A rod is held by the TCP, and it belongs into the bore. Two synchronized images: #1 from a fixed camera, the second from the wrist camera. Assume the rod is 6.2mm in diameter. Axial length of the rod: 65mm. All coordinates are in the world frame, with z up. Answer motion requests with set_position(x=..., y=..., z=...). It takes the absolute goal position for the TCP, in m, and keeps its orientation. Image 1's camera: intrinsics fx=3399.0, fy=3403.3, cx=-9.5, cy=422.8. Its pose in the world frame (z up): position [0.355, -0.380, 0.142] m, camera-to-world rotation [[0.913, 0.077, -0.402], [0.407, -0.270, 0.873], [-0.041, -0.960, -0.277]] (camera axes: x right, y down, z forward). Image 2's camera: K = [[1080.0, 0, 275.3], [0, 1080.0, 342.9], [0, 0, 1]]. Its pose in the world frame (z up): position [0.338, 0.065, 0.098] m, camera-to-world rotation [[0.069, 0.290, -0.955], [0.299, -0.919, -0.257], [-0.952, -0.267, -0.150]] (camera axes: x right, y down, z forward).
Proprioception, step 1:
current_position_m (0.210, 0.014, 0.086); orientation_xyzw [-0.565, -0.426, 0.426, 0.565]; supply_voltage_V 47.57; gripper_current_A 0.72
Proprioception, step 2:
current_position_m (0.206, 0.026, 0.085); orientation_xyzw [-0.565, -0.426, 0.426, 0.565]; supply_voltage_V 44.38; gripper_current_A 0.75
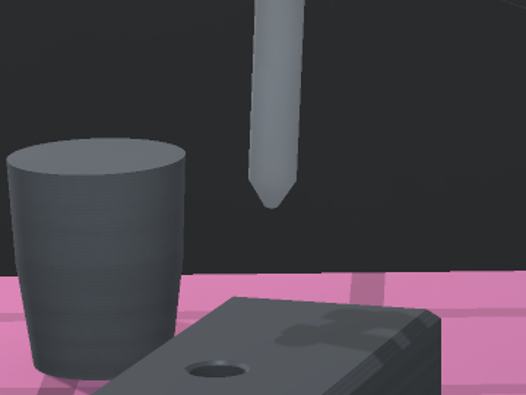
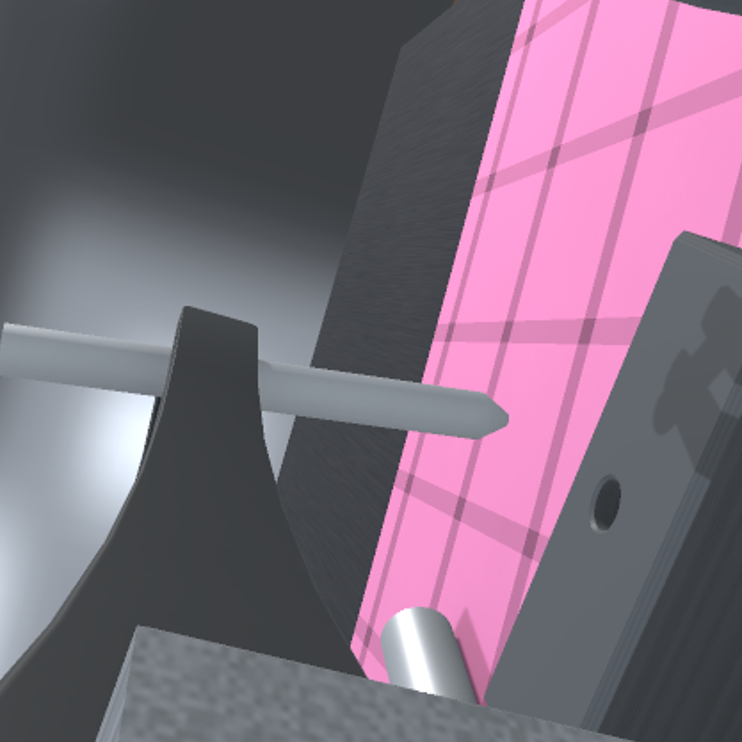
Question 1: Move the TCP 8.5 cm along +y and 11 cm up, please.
set_position(x=0.206, y=0.111, z=0.195)
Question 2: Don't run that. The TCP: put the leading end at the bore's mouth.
set_position(x=0.201, y=0.017, z=0.065)
